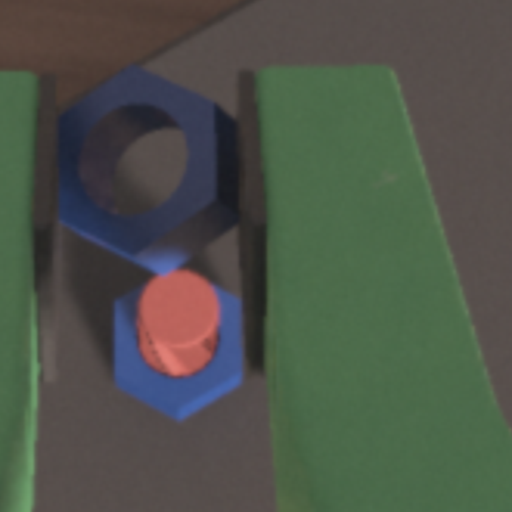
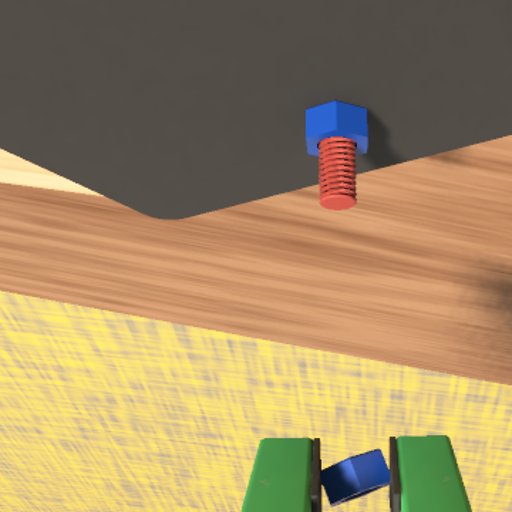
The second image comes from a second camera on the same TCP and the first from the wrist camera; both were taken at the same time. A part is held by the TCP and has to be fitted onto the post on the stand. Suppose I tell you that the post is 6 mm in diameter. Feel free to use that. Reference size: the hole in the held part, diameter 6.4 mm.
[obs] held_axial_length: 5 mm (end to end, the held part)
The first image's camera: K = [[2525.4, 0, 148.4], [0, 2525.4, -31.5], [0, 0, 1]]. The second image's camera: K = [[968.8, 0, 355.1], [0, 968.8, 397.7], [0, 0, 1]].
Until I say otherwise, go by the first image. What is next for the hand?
Tilt the part's rear end 20.2° to the right, pivoting on its leading end. Move the part 1.1 mm to the right and 2.2 mm toward the top of the picture. Then push it straight on.
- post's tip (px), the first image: [178, 307]
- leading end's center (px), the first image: [164, 182]
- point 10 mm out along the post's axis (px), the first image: [179, 274]
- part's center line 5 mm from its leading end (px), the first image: [133, 159]
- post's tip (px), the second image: [337, 203]
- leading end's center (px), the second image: [349, 461]
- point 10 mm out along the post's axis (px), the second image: [338, 264]
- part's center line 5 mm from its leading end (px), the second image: [361, 493]
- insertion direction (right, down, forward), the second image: [-0.02, -0.98, 0.19]
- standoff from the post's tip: 41.0 mm
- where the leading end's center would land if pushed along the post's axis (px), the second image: [344, 198]
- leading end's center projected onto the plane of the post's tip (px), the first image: [163, 337]
